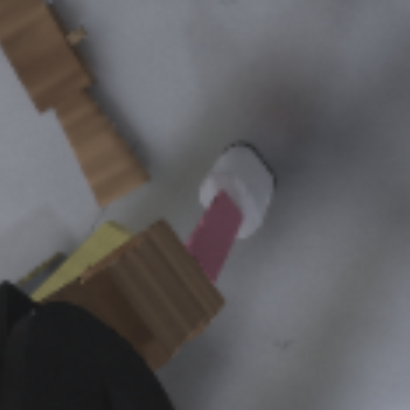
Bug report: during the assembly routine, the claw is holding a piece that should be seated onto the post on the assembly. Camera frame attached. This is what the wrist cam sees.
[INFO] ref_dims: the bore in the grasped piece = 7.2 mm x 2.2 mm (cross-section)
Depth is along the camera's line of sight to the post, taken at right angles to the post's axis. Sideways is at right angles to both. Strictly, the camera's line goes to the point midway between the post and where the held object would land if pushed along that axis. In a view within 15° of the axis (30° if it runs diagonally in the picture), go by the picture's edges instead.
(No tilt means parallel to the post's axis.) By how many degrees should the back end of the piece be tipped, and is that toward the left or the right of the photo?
5.8°, toward the right.

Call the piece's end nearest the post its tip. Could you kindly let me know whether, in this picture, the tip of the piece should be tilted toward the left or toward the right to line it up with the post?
The tip should be tilted toward the left.

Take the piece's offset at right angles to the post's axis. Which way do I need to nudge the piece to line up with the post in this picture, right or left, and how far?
Right, 2.6 mm

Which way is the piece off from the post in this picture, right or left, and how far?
Left, 2.6 mm

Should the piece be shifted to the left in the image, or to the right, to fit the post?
It should be shifted to the right.

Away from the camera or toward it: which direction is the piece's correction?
Away from the camera.
